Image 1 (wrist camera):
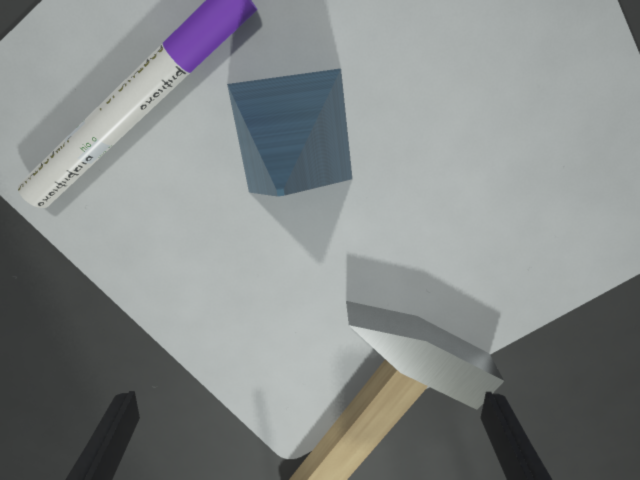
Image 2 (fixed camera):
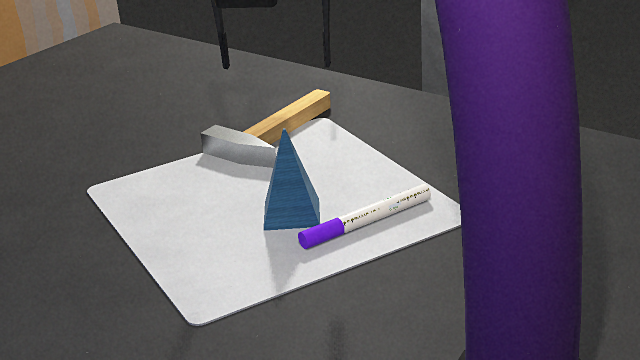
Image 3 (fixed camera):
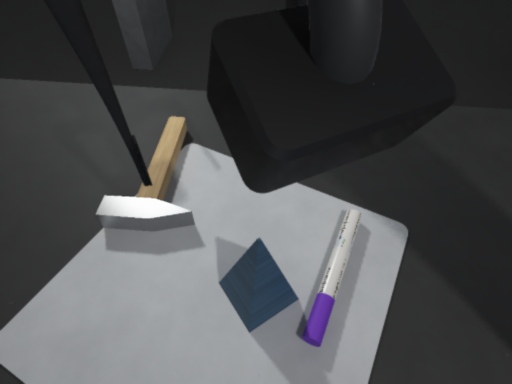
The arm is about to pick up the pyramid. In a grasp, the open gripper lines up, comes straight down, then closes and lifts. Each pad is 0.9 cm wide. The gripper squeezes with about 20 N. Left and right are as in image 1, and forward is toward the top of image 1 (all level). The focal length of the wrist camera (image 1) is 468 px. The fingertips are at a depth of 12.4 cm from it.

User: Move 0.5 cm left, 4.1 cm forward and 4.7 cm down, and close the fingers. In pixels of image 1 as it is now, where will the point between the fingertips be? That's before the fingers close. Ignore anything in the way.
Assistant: (294, 197)

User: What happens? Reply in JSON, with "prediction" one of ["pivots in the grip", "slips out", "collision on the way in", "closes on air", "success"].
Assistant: {"prediction": "success"}

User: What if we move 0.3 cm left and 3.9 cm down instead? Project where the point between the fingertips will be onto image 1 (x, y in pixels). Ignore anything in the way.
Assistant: (301, 319)
